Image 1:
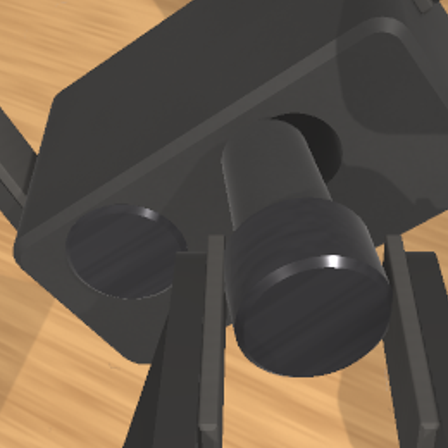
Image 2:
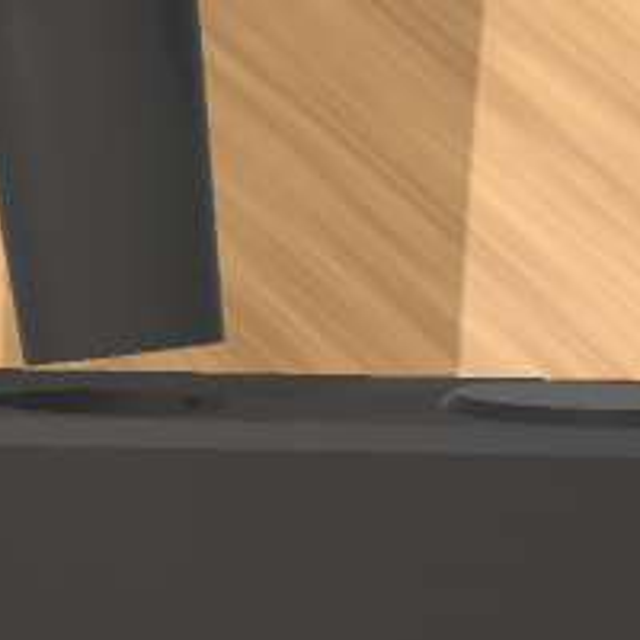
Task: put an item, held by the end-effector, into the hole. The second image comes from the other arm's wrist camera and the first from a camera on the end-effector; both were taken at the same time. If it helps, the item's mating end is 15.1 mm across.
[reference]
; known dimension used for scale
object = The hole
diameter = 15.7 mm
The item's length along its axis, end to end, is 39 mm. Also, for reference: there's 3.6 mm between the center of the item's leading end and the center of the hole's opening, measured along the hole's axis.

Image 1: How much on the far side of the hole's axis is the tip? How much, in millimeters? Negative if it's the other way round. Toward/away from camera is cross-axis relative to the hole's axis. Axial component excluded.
-2

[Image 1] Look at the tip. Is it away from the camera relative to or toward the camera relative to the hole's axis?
toward

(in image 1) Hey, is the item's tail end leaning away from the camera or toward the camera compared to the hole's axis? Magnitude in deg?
0°
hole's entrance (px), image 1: (293, 155)
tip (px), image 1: (264, 157)
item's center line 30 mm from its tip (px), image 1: (303, 281)
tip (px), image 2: (124, 354)
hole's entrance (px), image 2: (92, 400)
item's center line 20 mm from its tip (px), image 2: (86, 43)
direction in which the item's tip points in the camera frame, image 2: [0.12, 0.97, 0.19]
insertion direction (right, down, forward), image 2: [-0.02, 0.96, 0.28]
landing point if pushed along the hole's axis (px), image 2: (124, 408)
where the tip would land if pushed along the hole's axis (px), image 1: (264, 144)

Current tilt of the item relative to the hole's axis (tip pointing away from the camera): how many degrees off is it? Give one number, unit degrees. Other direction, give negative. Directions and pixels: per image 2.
-6

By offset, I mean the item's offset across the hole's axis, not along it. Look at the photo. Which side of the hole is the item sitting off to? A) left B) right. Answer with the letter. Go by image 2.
B

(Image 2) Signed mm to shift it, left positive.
2 mm
